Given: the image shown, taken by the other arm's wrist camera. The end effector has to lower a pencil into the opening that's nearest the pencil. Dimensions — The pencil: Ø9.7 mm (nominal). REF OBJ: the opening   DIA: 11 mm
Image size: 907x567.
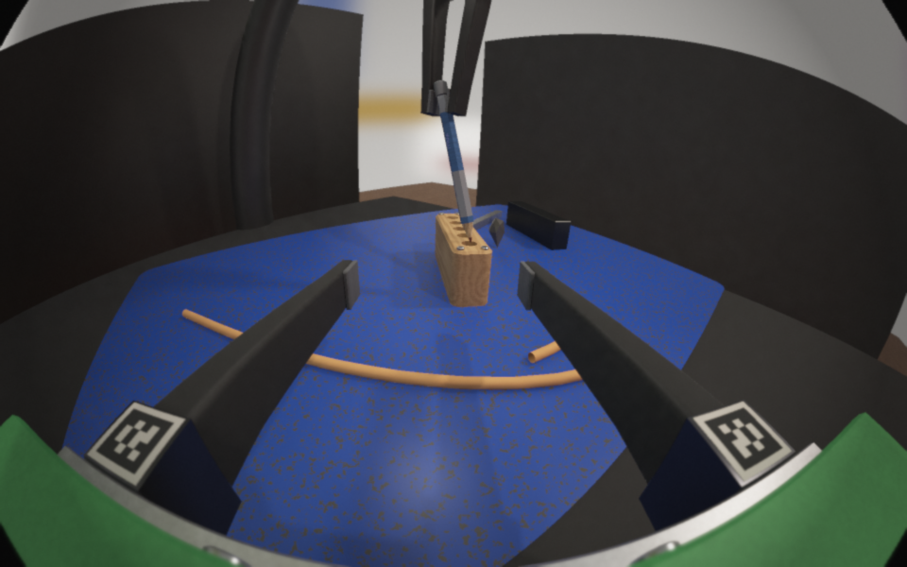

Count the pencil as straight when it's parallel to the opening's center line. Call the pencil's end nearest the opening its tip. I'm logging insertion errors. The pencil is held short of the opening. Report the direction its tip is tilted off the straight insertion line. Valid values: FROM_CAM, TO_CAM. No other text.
TO_CAM

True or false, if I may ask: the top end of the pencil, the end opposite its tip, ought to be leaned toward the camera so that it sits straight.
True

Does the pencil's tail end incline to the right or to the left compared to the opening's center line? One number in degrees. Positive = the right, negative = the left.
-14

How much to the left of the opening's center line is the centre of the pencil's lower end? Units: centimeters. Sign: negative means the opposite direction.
-0.09
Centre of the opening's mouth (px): (469, 243)
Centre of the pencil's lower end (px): (470, 242)
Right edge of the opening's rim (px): (477, 243)
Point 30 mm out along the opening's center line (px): (472, 201)
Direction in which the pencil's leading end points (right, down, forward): [0.18, 0.95, 0.24]
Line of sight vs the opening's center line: 72°
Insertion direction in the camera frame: [-0.04, 0.90, 0.44]
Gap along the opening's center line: 0.03 cm
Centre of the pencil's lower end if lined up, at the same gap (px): (469, 243)
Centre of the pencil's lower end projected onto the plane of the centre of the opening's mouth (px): (470, 242)
